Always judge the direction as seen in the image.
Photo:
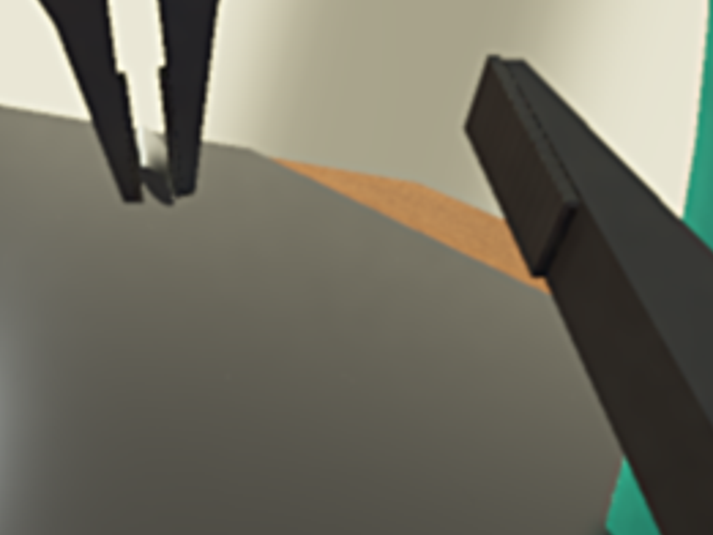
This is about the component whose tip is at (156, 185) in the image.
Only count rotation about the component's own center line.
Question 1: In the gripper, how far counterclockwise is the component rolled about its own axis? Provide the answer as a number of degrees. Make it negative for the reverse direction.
31.1
